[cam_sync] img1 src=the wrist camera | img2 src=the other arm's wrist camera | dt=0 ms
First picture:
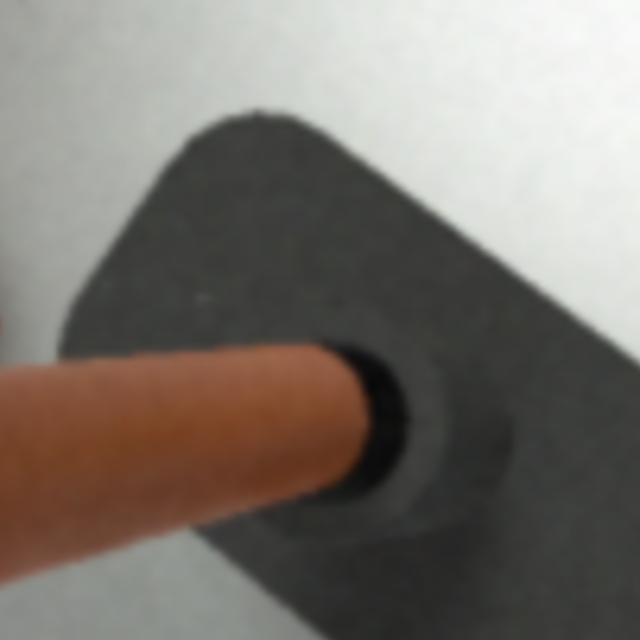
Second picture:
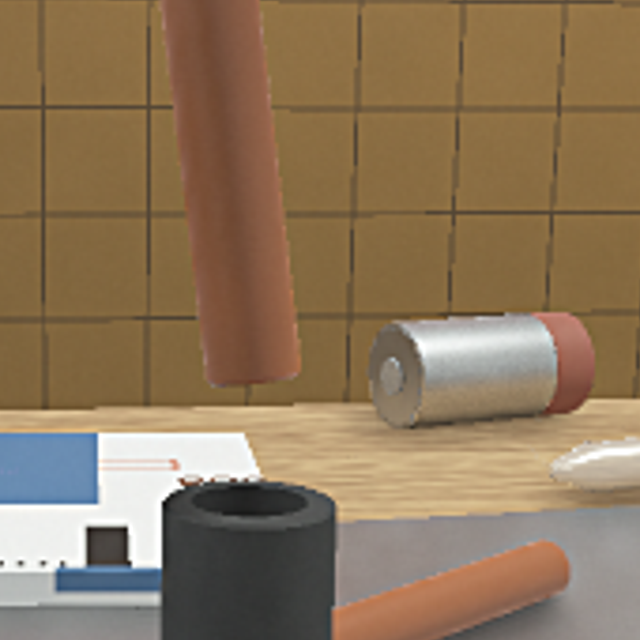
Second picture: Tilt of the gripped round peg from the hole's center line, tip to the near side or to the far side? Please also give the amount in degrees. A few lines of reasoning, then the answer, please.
If it were straight, the gripped round peg would be seen about 79° from end-on
It's seen about 84° from end-on
Its rear end leans 84 - 79 = 5° to the far side, so its tip points to the near side
So: near side, 5°

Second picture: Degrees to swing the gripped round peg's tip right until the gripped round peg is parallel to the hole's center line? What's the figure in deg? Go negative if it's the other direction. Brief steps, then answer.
Tip at [254, 379]
30 mm back along its center line: [218, 73]
If it were straight, that would be at [261, 69]
The difference has a component of 43.6 px left
At about 10.44 px/mm, that's 43.6 / 10.44 = 4.2 mm
Its rear end leans asin(4.2 / 30) = 8° that way, so its tip points right
So: -8

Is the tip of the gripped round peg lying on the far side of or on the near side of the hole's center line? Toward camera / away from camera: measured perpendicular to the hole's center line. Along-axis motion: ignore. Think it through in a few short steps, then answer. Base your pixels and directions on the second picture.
The second picture: tip at [254, 379], hole at [249, 501]
The first picture: tip at [299, 417], hole at [328, 423]
Let g be the gap along the axis, d the offset away from the second picture's camera, and s the offset to the right in the second picture
s ≈ 0.2 mm
In the second picture it looks 12.0 mm out along the axis: 0.97 g + 0.26 d = 12.0
In the first picture it looks 1.9 mm out along the axis: 0.22 g + 0.96 d - 0.16 s = 1.9
Solving: g = 12.6 mm, d = -0.9 mm
So: near side
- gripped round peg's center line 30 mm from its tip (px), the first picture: [81, 459]
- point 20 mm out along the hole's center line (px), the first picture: [257, 412]
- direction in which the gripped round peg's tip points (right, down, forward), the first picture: [0.46, -0.15, 0.88]
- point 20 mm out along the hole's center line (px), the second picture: [253, 305]
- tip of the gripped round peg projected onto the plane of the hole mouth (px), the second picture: [251, 503]
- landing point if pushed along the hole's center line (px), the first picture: [339, 424]
